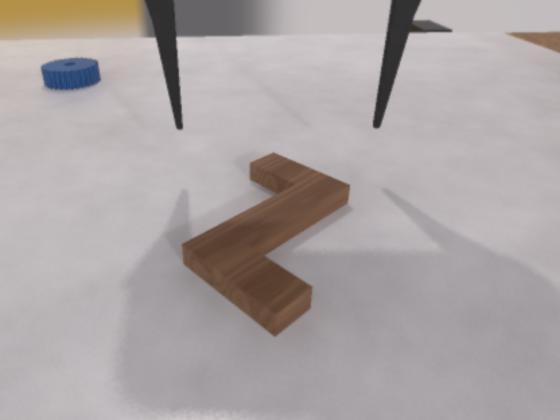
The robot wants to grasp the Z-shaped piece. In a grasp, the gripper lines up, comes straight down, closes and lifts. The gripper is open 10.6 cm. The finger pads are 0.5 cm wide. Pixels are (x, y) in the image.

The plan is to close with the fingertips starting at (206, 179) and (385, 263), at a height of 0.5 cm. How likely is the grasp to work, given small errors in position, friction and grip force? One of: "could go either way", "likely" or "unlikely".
likely
